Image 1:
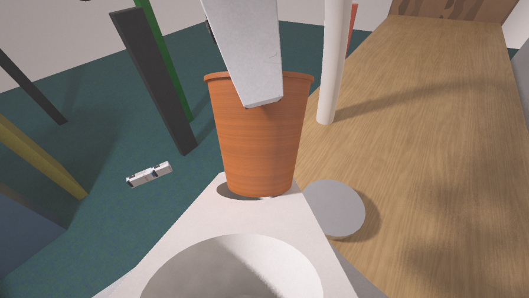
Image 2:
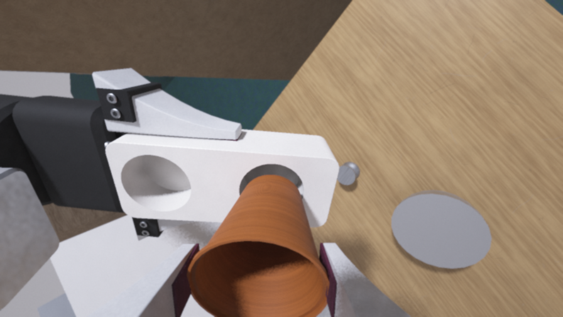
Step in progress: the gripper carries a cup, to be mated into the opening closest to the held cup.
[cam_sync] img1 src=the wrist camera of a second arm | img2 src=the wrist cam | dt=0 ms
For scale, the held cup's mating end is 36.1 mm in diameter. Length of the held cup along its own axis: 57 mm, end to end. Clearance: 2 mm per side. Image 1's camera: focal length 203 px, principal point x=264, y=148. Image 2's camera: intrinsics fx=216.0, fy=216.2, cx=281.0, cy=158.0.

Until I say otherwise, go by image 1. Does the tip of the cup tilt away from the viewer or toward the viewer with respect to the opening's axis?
away

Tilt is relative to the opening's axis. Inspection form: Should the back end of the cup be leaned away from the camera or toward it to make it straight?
The back end should be leaned 5° away from the camera.

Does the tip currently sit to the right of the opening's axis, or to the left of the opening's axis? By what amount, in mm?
right, 4 mm

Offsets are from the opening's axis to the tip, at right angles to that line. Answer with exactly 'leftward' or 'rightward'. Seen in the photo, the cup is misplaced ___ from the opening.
rightward

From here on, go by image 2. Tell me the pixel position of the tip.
x=272, y=199

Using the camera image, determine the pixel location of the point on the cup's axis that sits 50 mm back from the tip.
x=260, y=275

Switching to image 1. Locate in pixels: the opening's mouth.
x=252, y=187

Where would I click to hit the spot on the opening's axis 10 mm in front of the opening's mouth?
x=252, y=169

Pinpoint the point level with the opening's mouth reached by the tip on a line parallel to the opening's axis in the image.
x=259, y=186

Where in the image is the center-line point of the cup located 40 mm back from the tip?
x=259, y=112

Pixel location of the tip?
x=259, y=183

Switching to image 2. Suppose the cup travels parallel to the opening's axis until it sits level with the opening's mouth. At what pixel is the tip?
x=272, y=197

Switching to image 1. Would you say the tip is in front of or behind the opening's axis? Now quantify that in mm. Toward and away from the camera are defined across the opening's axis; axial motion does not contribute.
0 mm

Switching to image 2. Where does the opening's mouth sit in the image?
x=271, y=192

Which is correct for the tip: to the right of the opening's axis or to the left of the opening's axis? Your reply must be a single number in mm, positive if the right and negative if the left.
0
